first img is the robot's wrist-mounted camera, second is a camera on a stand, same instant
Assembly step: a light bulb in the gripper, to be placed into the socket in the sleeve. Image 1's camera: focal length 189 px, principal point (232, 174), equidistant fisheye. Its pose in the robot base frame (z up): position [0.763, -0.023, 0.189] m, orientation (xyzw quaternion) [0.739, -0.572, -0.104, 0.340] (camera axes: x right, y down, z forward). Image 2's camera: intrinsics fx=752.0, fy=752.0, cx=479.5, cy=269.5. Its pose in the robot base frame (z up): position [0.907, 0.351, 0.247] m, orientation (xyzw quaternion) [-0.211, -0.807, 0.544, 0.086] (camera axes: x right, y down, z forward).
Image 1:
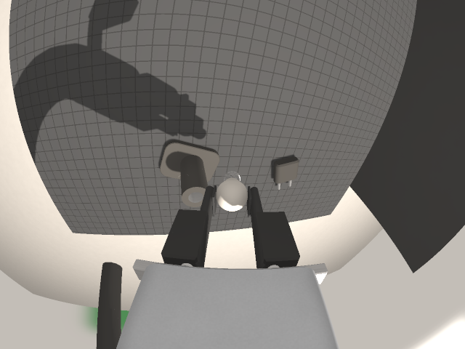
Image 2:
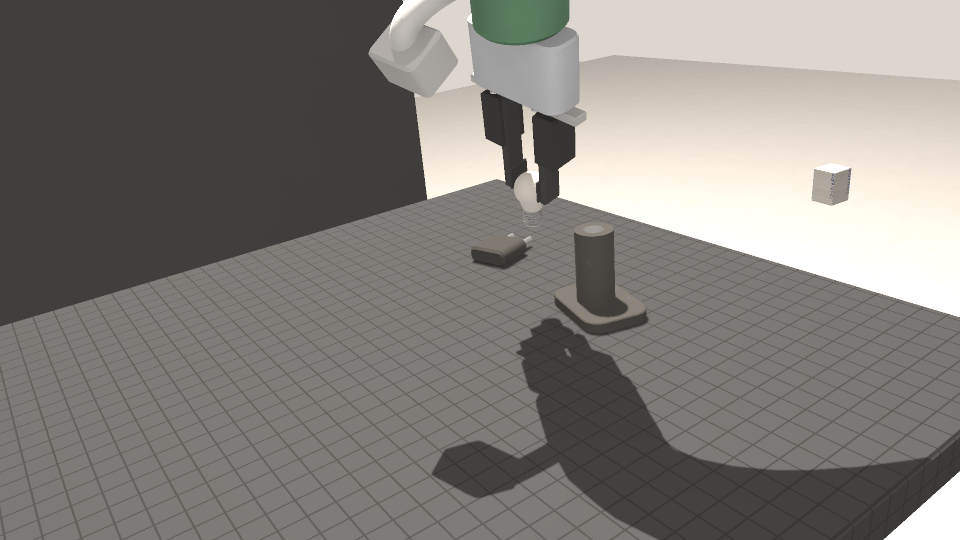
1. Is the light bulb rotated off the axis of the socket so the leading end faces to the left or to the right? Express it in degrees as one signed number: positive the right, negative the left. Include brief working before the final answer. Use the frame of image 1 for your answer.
Leading end at (232, 178)
30 mm back along its center line: (231, 196)
If it were straight, that would be at (241, 203)
The difference has a component of 8.4 px to the left
At about 1.35 px/mm, that's 8.4 / 1.35 = 6.2 mm
Its tail end leans asin(6.2 / 30) = 12° that way, so its leading end points to the right
Answer: +12
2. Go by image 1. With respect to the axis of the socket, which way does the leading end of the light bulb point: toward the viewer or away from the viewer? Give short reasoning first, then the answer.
If it were straight, the light bulb would be seen about 43° from end-on
It's seen about 26° from end-on
Its tail end leans 43 - 26 = 17° toward the viewer, so its leading end points away from the viewer
Answer: away
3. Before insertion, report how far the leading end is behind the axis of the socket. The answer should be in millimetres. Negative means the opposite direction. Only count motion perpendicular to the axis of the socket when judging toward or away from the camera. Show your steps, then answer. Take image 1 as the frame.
Image 1: leading end at (232, 178), socket at (195, 197)
Image 2: leading end at (533, 221), socket at (593, 229)
Let g be the gap along the axis, d the offset away from image 1's camera, and s the offset to the right in image 1
s ≈ 36.2 mm
In image 1 it looks -12.4 mm out along the axis: 0.72 g + 0.69 d - 0.1 s = -12.4
In image 2 it looks 7.3 mm out along the axis: 0.94 g + 0.3 d + 0.19 s = 7.3
Solving: g = 6.8 mm, d = -19.8 mm
Answer: -19.8
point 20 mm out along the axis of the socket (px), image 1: (198, 213)
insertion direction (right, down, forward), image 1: [-0.23, -0.62, 0.75]
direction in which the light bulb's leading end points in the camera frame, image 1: [0.01, -0.42, 0.91]
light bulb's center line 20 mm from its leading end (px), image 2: (531, 198)
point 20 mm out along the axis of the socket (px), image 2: (592, 201)
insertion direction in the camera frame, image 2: [0.09, 0.92, 0.39]
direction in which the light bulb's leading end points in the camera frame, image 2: [0.10, 0.72, 0.69]
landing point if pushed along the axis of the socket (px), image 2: (533, 230)
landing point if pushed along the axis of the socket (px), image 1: (230, 173)
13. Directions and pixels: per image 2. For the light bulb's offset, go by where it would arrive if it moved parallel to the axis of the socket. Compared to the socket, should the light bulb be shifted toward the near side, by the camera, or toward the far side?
Toward the near side, 3.6 mm.
